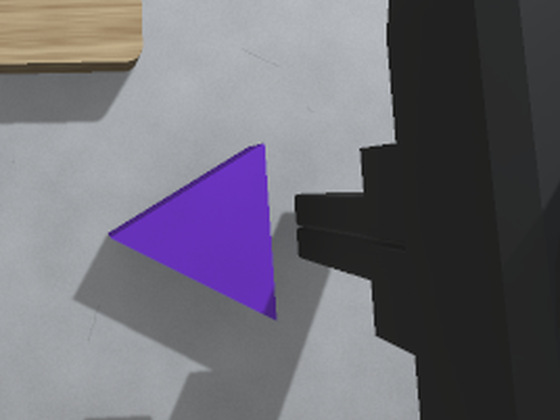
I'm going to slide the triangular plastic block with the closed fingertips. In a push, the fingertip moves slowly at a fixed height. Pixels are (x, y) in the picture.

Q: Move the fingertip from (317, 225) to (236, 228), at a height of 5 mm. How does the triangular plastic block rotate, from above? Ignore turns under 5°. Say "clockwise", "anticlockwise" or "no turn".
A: no turn
